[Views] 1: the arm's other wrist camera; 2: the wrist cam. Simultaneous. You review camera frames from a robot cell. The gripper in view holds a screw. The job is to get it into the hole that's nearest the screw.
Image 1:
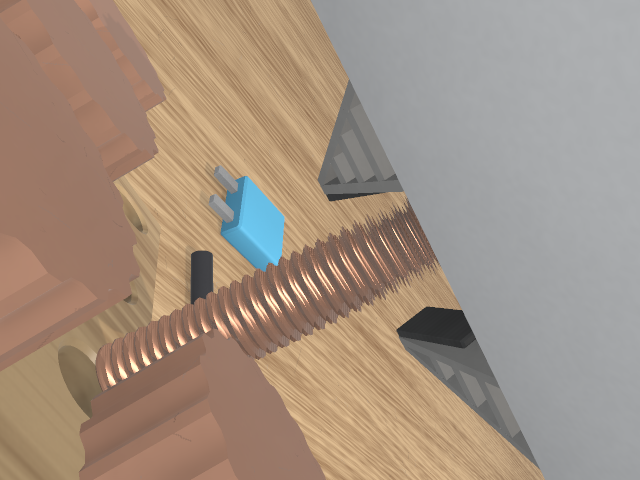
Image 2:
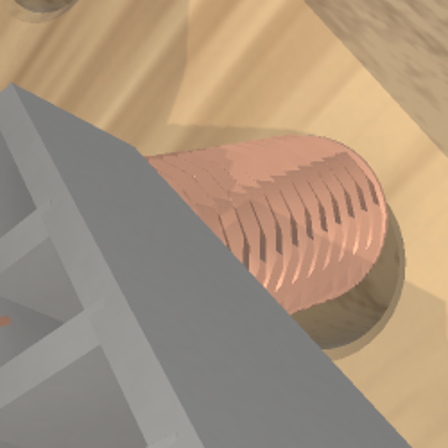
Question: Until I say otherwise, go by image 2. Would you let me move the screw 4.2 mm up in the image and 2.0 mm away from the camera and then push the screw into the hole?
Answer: No. That move goes the wrong way. Swing the screw's back end 4° up in the image and 5° away from the camera, pivoting on its tip. Shift the screw 4.2 mm down in the image and 2.0 mm away from the camera. Then slide it straight in.
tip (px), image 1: (118, 382)
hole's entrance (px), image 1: (90, 381)
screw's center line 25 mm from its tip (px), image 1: (231, 327)
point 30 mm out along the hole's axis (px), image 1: (227, 302)
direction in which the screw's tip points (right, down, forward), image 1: [-0.89, 0.44, 0.12]
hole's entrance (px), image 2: (308, 264)
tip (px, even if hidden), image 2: (306, 219)
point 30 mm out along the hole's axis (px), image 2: (103, 291)
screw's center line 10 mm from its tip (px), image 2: (253, 232)
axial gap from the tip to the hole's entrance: 3.0 mm
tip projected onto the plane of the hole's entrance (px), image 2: (324, 218)
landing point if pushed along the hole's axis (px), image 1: (105, 389)
